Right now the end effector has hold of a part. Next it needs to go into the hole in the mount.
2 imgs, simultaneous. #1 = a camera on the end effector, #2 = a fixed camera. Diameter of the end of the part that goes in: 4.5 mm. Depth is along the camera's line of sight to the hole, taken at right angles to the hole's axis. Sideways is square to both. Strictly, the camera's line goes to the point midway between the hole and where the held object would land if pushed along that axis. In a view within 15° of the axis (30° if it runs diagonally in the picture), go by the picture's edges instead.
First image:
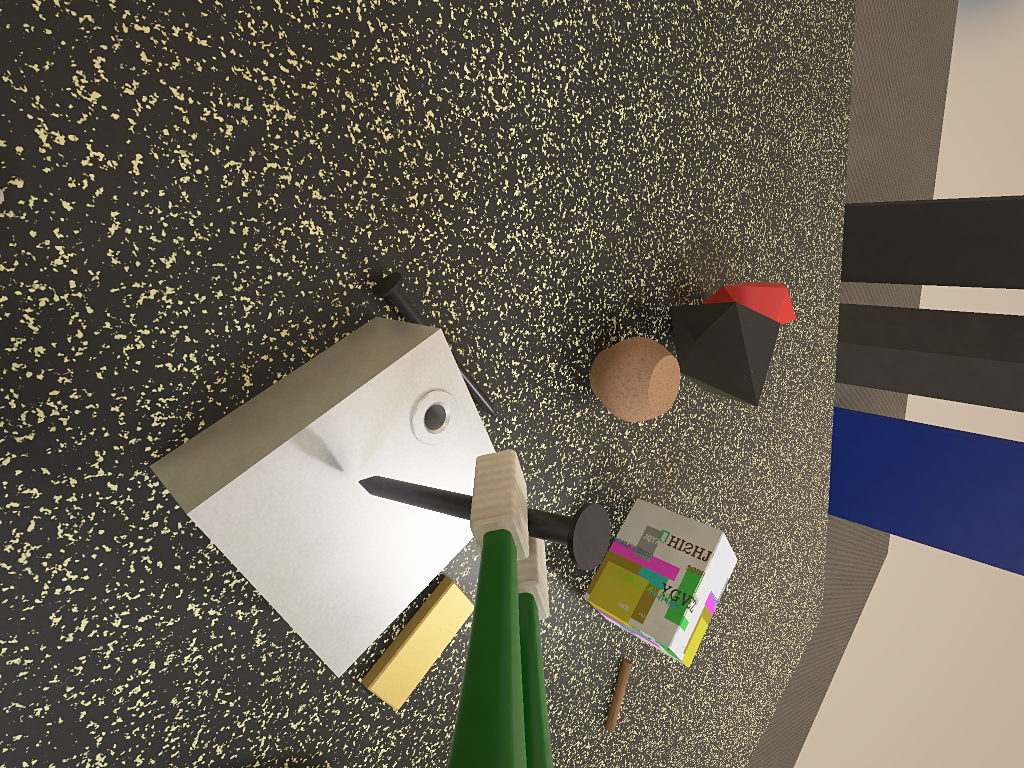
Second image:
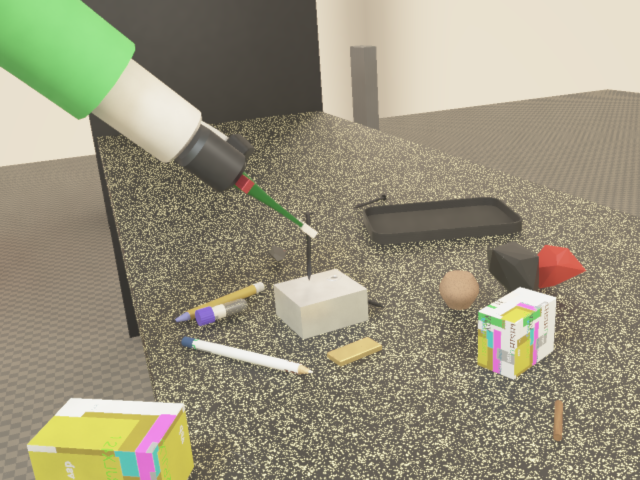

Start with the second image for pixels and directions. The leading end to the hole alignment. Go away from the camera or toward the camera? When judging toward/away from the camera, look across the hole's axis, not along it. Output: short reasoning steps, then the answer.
The second image: leading end at (309,280), hole at (333,276)
The first image: leading end at (359,481), hole at (437,418)
Let g be the gap along the axis, d the offset away from the second image's camera, and s the offset to the right in the second image
s ≈ -24.4 mm
In the second image it looks -2.3 mm out along the axis: 0.92 g + 0.38 d + 0.01 s = -2.3
In the first image it looks 20.5 mm across the axis (down is positive): -0.87 d - 0.49 s = 20.5
Solving: g = 1.8 mm, d = -9.8 mm
=> Away

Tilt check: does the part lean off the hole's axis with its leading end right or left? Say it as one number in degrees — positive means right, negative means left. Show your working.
Leading end at (309,280)
50 mm back along its center line: (308,229)
If it were straight, that would be at (305,232)
The difference has a component of 3.1 px right
At about 1.05 px/mm, that's 3.1 / 1.05 = 3.0 mm
Its tail end leans asin(3.0 / 50) = 3° that way, so its leading end points left
=> -3

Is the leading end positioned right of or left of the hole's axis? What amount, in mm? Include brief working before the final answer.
Leading end at (309,280), hole at (333,276)
Gap along the axis ≈ 1.8 mm
Pushed straight in, it lands at (309,282)
Its miss has a component of 25.0 px left
Scale that way ≈ 1.02 px/mm
Offset = 25.0 / 1.02 = 24.5 mm
=> Left, 24.5 mm

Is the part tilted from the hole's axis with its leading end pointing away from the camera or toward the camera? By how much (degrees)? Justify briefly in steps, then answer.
If it were straight, the part would be seen about 67° from end-on
It's seen about 77° from end-on
Its tail end leans 77 - 67 = 10° away from the camera, so its leading end points toward the camera
=> Toward, 10 degrees
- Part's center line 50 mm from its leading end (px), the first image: (513,518)
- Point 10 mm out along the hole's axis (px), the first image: (460,426)
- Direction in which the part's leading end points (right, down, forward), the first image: [-0.73, 0.00, 0.69]
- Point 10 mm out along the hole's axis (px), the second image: (333,267)
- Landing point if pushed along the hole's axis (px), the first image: (355,479)

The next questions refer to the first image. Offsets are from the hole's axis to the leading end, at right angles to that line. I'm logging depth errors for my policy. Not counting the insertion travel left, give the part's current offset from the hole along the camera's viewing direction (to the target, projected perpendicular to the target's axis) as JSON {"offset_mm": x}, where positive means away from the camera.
{"offset_mm": -13.9}

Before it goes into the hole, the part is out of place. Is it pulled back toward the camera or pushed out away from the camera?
Pulled back
